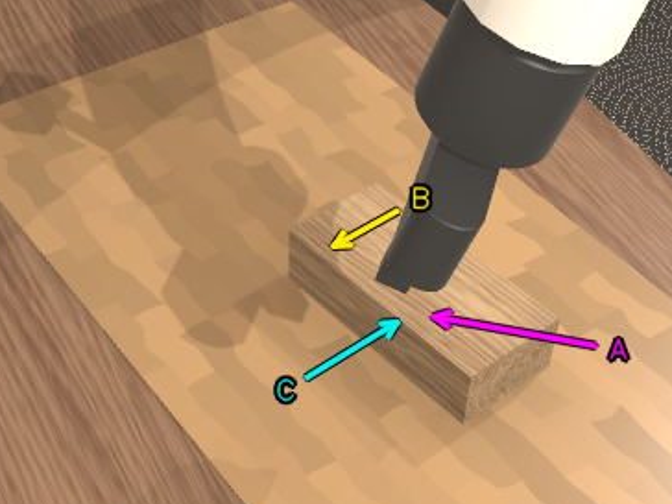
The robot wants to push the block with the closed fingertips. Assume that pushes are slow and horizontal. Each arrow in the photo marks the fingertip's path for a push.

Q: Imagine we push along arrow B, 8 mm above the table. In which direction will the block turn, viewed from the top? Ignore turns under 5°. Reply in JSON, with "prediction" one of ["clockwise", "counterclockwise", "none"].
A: {"prediction": "counterclockwise"}
